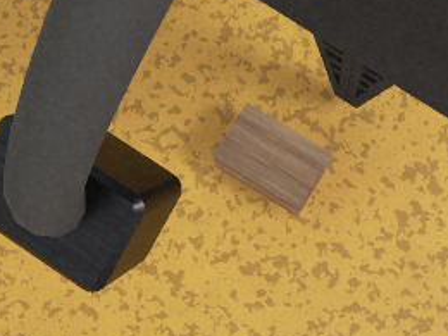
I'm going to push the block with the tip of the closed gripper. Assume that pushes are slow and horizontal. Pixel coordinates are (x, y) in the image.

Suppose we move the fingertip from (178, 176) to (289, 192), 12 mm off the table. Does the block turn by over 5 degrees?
Yes
